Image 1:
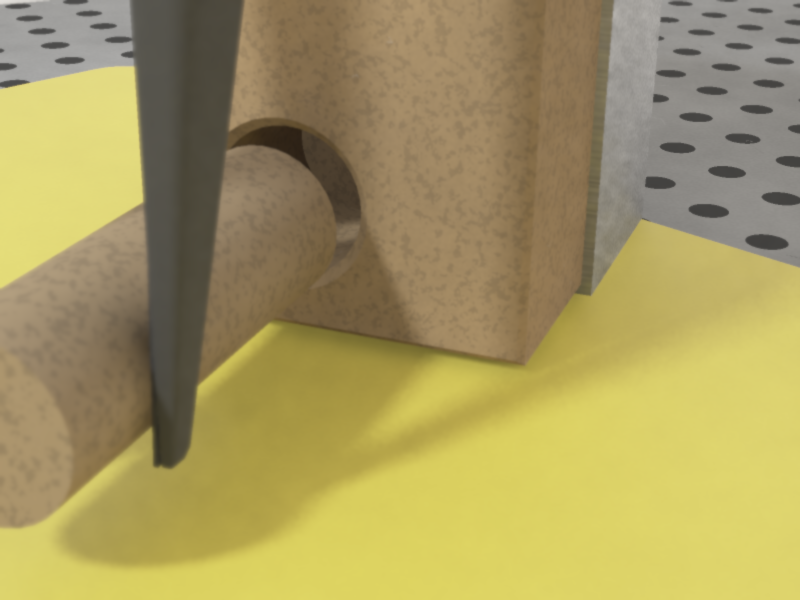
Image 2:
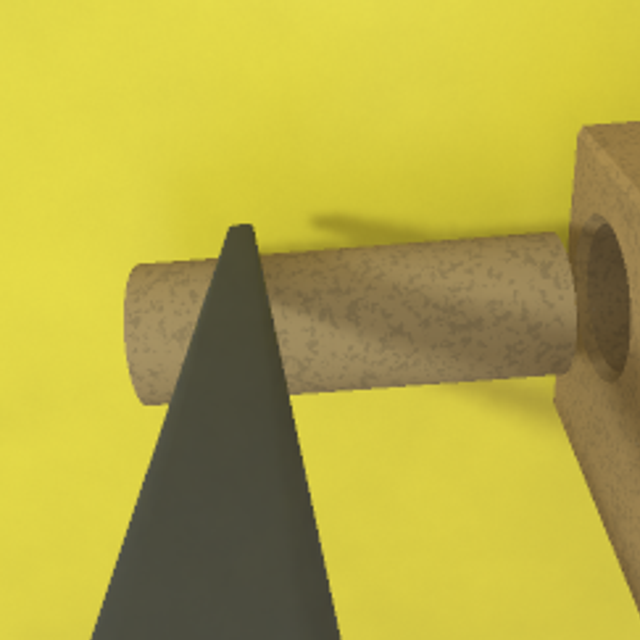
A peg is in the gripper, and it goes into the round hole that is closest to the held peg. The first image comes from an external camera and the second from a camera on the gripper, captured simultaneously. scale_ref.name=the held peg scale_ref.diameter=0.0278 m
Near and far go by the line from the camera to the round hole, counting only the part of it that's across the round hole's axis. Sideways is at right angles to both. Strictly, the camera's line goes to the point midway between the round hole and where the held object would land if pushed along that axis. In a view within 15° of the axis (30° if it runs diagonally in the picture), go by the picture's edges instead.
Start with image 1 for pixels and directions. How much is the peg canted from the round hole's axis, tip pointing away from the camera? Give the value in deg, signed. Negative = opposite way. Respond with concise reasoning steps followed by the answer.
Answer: If it were straight, the peg would be seen about 34° from end-on
It's seen about 34° from end-on
Its rear end leans 34 - 34 = 0°
Answer: 0
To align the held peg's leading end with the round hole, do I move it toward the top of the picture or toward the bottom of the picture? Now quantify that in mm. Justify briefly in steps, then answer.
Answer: Tip at [264, 222], round hole at [283, 205]
Gap along the axis ≈ 8.6 mm
Pushed straight in, it lands at [285, 206]
Its miss has a component of 1.7 px toward the bottom of the picture
Scale that way ≈ 5.57 px/mm
Offset = 1.7 / 5.57 = 0.3 mm
Answer: up, 0.3 mm
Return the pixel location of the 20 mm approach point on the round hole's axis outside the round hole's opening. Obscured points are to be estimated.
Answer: [231, 243]
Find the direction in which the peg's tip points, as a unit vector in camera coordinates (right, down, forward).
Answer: [0.36, -0.38, 0.85]
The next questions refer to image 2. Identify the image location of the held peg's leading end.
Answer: [555, 302]
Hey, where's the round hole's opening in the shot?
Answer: [600, 298]
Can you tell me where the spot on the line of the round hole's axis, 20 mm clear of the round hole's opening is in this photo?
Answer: [497, 306]
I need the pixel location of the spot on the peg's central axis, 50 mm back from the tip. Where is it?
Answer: [299, 322]
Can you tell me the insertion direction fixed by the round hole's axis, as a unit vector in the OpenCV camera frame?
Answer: [1.00, -0.08, -0.02]
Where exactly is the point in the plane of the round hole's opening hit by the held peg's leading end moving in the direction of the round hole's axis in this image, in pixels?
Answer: [599, 299]
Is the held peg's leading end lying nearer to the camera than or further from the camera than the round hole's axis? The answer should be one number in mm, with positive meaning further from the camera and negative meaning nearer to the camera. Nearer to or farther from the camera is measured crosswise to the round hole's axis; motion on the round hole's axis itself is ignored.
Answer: 0.3
